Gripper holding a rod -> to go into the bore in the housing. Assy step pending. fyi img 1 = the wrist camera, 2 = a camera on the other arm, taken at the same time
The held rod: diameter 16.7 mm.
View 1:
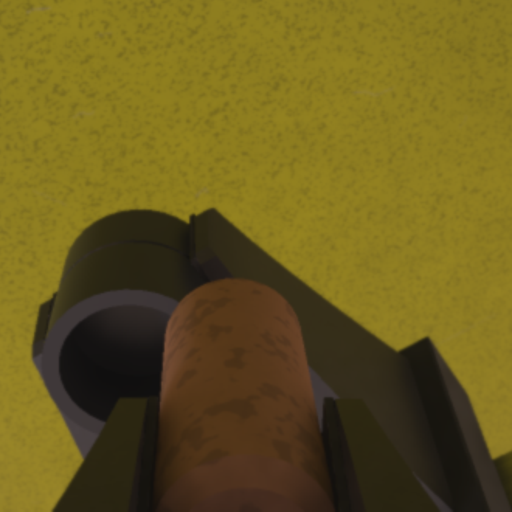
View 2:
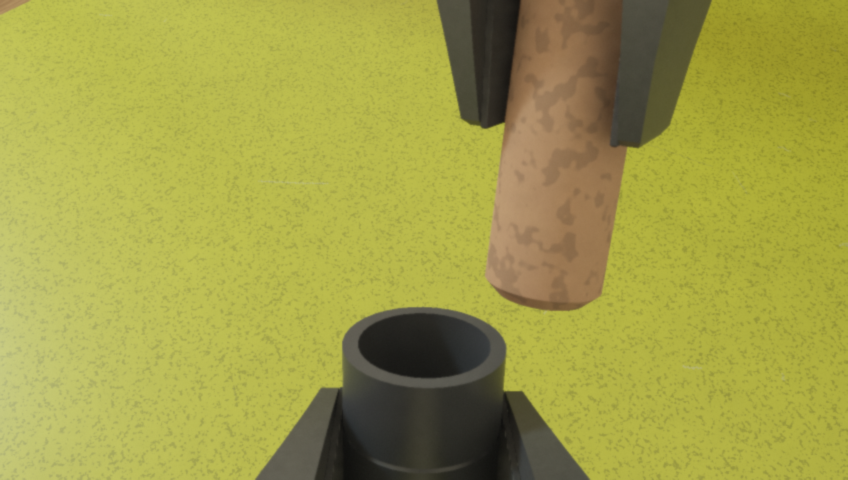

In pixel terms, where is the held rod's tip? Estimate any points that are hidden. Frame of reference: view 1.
(233, 334)
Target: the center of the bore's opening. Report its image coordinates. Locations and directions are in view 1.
(131, 367)
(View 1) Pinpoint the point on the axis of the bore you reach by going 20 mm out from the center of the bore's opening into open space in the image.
(119, 467)
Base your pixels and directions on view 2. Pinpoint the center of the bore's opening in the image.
(424, 342)
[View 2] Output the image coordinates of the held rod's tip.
(540, 295)
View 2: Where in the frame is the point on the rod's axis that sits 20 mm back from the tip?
(561, 157)
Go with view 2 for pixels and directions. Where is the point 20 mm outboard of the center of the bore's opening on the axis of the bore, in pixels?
(428, 212)
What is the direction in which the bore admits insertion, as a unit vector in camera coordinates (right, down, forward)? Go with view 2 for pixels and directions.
[-0.03, 0.94, 0.35]
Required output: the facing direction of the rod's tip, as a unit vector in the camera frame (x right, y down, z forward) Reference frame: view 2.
[-0.10, 0.96, 0.25]
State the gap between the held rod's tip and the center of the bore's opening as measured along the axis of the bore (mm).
7.5
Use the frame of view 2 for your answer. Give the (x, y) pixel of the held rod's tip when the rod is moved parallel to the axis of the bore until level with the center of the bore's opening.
(536, 341)
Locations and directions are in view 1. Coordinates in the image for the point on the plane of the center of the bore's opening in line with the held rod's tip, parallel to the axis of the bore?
(232, 302)
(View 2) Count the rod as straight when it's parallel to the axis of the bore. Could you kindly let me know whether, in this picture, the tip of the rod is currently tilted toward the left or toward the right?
The tip is tilted toward the left.
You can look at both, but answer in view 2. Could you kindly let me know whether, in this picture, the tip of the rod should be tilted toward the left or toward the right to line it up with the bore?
The tip should be tilted toward the right.
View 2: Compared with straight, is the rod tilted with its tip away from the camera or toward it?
It's tilted with its tip toward the camera.
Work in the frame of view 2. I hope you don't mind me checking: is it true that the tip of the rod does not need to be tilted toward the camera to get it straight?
Yes
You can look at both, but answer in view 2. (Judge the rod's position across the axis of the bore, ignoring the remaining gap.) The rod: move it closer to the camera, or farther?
Closer
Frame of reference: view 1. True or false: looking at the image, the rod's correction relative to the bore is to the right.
False
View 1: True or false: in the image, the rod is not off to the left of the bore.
True
